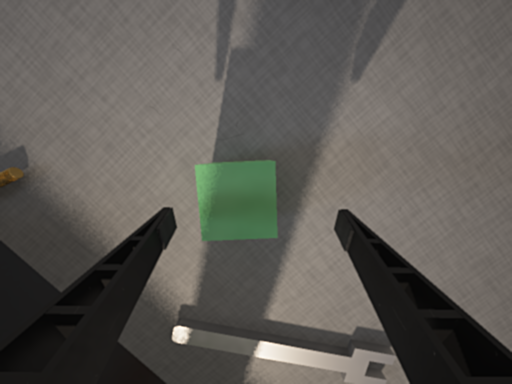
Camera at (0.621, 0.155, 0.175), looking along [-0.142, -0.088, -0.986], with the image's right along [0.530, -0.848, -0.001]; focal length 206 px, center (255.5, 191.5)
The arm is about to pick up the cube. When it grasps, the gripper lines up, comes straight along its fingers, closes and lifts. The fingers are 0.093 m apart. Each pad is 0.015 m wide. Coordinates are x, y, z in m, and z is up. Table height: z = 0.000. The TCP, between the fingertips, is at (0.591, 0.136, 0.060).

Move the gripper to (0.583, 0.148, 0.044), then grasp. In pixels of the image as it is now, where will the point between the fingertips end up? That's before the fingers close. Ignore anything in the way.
(233, 212)

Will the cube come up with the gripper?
Yes.

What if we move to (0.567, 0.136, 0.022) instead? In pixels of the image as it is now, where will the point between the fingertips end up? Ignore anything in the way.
(239, 229)

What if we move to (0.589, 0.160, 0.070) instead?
(214, 205)

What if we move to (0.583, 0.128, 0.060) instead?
(259, 236)
